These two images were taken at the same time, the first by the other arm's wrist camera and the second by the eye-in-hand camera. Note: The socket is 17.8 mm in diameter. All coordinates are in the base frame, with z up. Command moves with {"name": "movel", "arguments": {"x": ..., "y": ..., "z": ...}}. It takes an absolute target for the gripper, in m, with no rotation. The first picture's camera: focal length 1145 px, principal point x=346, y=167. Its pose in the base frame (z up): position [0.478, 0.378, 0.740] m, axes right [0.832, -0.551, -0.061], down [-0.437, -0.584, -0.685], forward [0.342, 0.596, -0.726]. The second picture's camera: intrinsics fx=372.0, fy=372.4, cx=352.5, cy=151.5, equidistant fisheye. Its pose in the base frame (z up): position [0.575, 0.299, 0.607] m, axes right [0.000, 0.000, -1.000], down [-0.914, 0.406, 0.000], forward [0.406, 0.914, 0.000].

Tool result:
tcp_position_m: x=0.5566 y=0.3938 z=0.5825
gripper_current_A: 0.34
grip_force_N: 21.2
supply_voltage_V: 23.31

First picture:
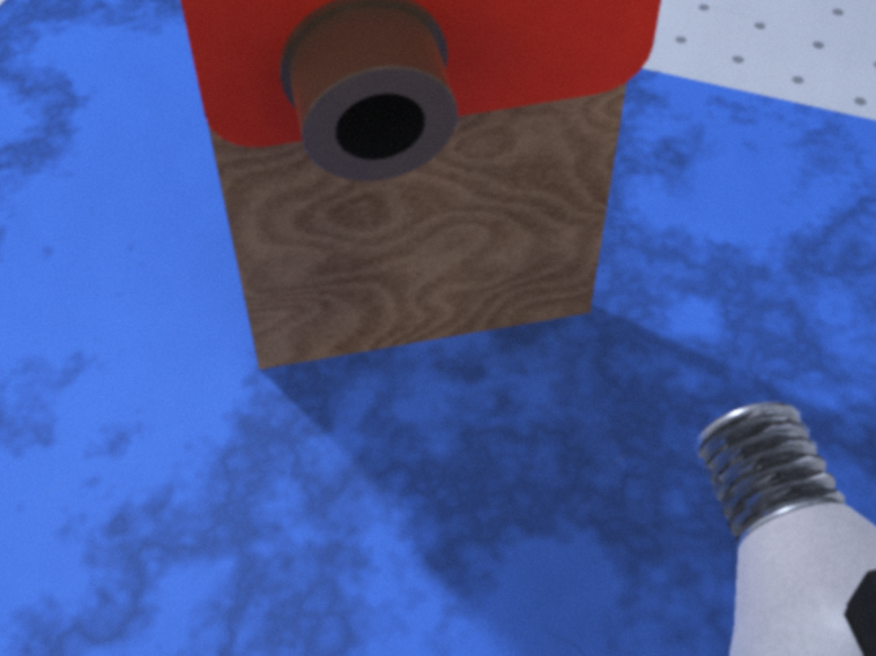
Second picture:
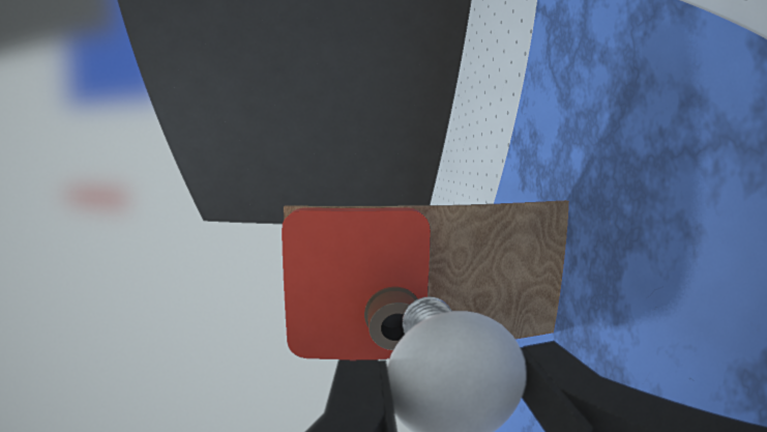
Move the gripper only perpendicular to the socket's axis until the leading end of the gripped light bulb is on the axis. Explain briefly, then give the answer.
Now at x=0.5566 y=0.3938 z=0.5825
Move by x=-0.0386 y=0.0174 z=0.0003
x: 0.5566 - 0.0386 = 0.5180
y: 0.3938 + 0.0174 = 0.4112
z: 0.5825 + 0.0003 = 0.5828
Answer: {"name": "movel", "arguments": {"x": 0.5180, "y": 0.4112, "z": 0.5828}}
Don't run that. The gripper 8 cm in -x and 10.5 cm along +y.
{"name": "movel", "arguments": {"x": 0.4766, "y": 0.4988, "z": 0.5825}}
